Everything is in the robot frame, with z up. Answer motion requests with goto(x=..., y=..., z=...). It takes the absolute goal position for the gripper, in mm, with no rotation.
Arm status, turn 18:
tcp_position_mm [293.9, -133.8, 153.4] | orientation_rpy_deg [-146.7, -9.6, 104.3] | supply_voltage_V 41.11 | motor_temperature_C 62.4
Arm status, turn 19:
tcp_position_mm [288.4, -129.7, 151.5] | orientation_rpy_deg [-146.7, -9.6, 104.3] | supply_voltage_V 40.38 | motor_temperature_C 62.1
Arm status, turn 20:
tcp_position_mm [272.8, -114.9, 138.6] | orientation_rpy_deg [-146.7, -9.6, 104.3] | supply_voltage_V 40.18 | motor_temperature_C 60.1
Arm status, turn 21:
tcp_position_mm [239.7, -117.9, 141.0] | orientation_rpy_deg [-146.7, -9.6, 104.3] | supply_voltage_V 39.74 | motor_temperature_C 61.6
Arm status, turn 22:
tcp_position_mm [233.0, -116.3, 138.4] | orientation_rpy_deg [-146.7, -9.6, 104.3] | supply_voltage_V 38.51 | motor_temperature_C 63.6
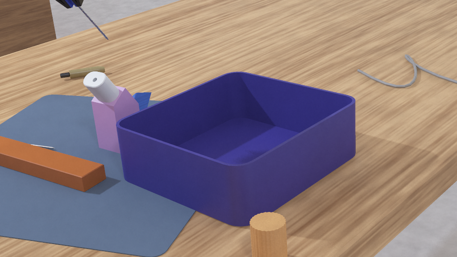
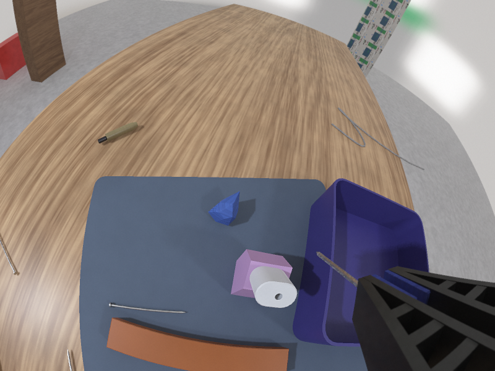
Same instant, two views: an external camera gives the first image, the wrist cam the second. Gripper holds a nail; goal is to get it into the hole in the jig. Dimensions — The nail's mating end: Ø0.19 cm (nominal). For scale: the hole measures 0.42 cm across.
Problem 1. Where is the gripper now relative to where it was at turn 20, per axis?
[-39.8, -1.4, -0.2]

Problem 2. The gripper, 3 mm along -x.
goto(x=230.0, y=-116.3, z=138.4)
